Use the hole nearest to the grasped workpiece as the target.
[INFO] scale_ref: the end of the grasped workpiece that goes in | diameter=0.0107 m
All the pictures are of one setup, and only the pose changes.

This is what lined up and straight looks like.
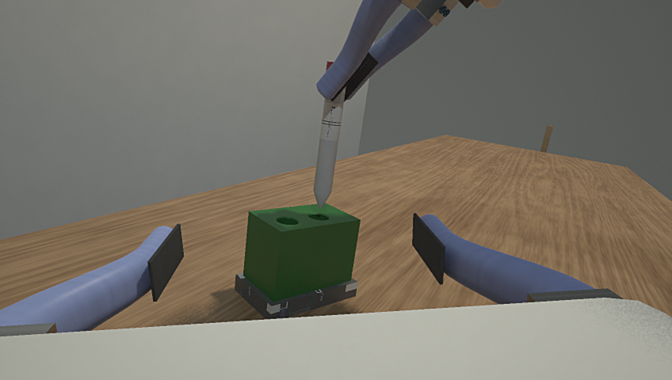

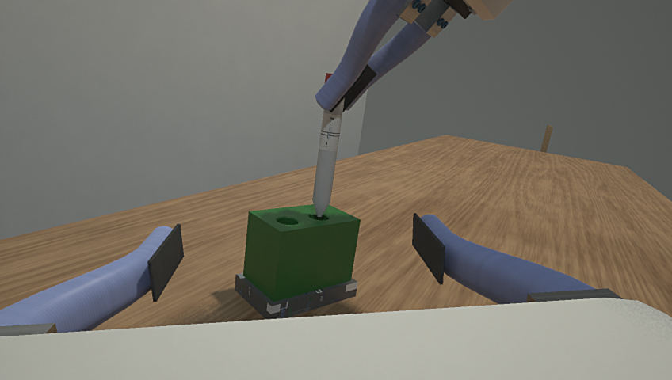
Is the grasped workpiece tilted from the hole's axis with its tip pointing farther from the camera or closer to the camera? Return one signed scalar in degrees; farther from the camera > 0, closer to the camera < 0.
0
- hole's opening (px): [319, 216]
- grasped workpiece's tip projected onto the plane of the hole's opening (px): [319, 216]

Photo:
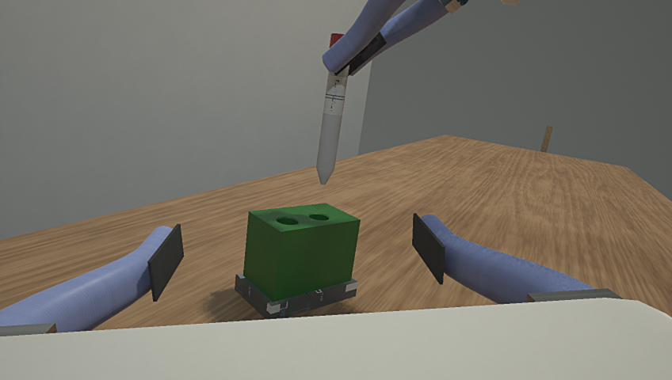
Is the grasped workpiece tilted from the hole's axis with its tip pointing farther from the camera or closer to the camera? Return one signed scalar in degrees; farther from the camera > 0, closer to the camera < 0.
-1
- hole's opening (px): [319, 216]
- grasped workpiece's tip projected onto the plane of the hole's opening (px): [318, 217]

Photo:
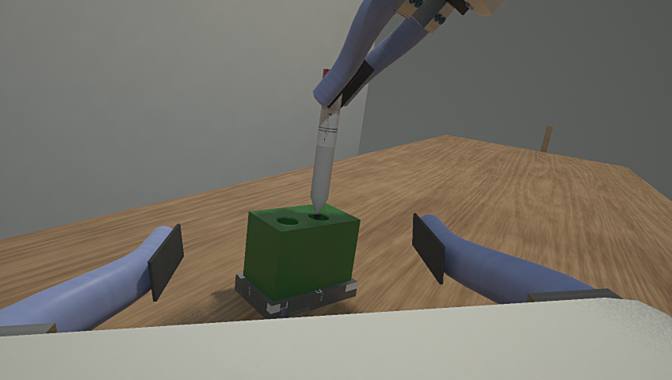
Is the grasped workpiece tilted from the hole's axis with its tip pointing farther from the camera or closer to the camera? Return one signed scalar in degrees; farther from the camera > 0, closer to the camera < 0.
0
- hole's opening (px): [319, 216]
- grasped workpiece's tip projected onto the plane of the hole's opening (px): [316, 215]

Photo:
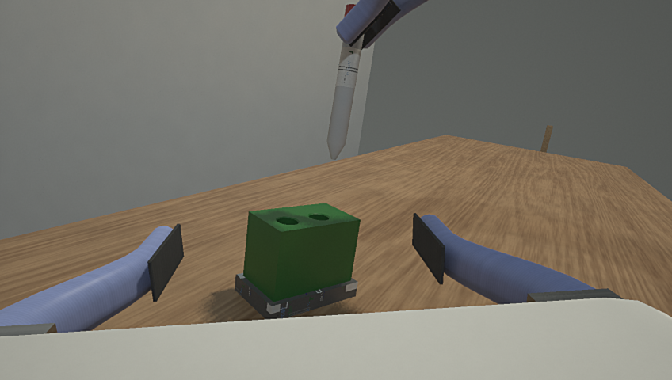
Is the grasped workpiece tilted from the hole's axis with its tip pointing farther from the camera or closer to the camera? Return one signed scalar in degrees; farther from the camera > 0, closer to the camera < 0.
-3
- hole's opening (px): [319, 216]
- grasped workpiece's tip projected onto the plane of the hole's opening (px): [325, 218]
